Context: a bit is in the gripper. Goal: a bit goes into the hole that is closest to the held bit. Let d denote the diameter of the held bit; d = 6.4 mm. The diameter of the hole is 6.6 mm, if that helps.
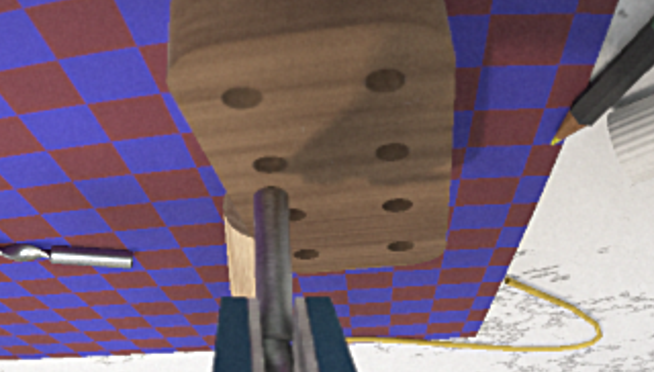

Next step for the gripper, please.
It's lined up and straight, so guide it straight in.
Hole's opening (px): (270, 164)
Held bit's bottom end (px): (270, 192)
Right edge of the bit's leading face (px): (284, 192)
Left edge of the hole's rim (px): (252, 165)
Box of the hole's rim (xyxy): [252, 156, 287, 173]
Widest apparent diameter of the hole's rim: 36 px
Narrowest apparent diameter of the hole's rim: 17 px
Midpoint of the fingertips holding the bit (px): (274, 330)
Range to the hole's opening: 13.7 cm
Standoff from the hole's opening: 6 mm
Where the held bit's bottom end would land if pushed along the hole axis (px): (270, 164)
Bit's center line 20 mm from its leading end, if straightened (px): (273, 297)
